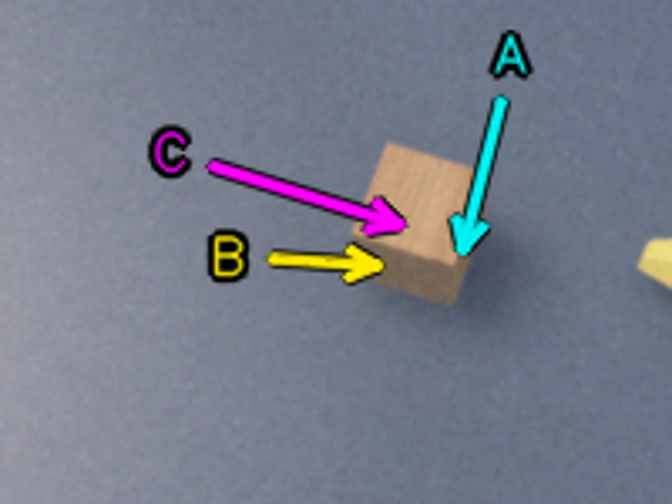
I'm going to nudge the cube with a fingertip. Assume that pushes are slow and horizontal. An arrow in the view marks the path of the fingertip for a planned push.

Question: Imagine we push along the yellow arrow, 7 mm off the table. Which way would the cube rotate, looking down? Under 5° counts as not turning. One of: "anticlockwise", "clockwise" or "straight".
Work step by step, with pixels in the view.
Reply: The push goes from (273, 258) to (376, 265).
In the view, it goes mostly right.
The center of mass is at (420, 225). Projected to the push's height, it's at (420, 236).
The push's line passes below the center of mass.
Pushing right, below the center of mass, turns it counterclockwise.
Answer: anticlockwise
